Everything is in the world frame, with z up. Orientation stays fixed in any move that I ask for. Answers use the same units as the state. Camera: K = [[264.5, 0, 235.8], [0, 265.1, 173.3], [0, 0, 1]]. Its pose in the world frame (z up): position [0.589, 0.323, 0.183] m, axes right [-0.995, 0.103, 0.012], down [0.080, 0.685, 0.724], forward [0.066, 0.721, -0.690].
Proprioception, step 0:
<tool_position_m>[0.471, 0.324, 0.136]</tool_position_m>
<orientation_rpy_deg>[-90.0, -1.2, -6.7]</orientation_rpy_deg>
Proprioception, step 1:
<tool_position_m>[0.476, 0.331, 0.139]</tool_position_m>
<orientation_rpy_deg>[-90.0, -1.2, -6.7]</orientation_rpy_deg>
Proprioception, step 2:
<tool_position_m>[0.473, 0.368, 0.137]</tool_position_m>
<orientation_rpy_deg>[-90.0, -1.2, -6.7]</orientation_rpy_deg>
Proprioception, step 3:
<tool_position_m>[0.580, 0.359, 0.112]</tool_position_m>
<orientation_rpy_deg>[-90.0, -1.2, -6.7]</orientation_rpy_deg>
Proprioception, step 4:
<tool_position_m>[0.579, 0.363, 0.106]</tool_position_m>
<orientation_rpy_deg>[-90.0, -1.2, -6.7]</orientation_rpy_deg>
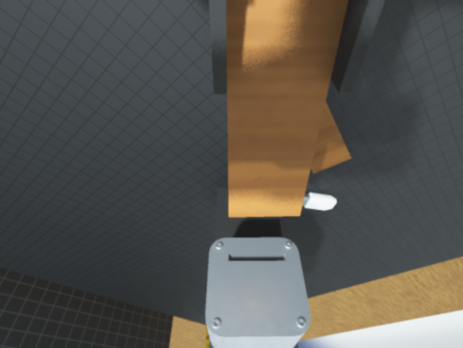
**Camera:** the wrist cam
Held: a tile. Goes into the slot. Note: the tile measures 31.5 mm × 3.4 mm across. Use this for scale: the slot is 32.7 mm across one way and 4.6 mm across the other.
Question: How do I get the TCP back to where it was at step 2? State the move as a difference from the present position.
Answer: [-0.106, 0.005, 0.031]
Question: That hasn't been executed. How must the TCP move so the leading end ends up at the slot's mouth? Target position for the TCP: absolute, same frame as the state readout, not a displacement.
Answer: [0.584, 0.407, 0.105]
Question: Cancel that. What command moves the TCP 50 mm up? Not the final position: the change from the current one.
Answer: [0.000, 0.000, 0.050]
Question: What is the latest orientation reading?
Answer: [-90.0, -1.2, -6.7]
